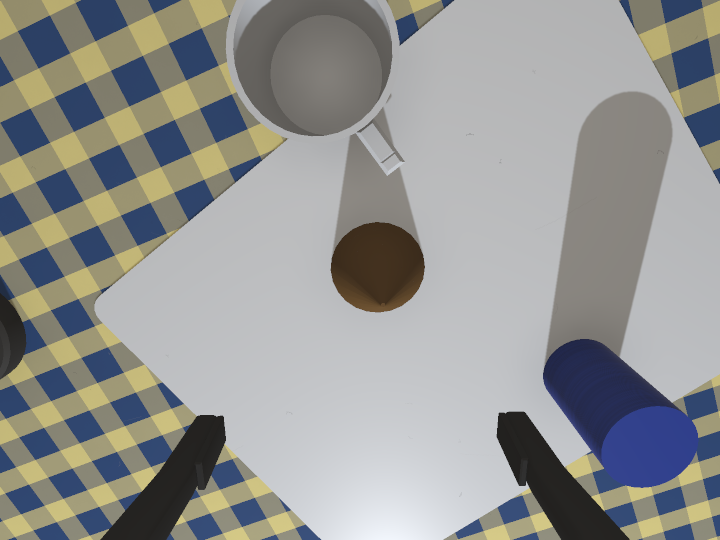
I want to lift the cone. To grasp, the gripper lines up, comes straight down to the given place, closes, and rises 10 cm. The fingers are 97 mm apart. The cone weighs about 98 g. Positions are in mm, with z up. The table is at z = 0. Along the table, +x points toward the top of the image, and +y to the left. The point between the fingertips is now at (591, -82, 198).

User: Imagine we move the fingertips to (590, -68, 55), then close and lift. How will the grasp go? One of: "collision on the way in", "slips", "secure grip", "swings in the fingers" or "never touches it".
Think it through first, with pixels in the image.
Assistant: Open fingertips: (262, 294) and (411, 292)
Their height above the table: 55 mm
Way in: clear.
The fingers overlap it by 23 mm from their tips.
Width at the pads: 22 mm
Once gripped, the pads press on it about 25° from head-on.
Weight: about 98 g
Center of mass: (378, 276), 0 mm horizontally from the middle of where it's gripped
The pads can hold that.
Answer: secure grip

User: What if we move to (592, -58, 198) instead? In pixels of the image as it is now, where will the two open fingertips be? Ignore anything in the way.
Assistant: (156, 424) and (429, 421)

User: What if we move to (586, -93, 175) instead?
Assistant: (267, 403) and (506, 400)

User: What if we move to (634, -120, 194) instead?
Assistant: (329, 310) and (615, 307)
